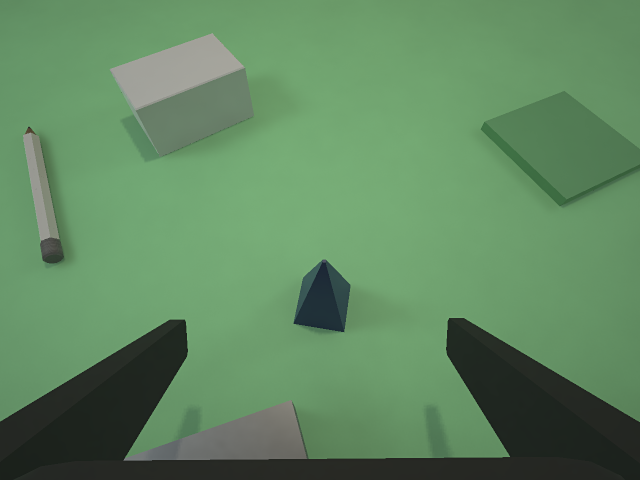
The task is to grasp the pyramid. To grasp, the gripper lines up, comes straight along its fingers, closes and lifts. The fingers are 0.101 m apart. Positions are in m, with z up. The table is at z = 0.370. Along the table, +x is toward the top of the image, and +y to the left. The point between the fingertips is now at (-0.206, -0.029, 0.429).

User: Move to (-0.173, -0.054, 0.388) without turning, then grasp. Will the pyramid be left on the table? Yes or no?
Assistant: No

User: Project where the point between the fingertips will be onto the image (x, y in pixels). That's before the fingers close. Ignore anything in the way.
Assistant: (364, 296)

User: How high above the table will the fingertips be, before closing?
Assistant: 0.018 m
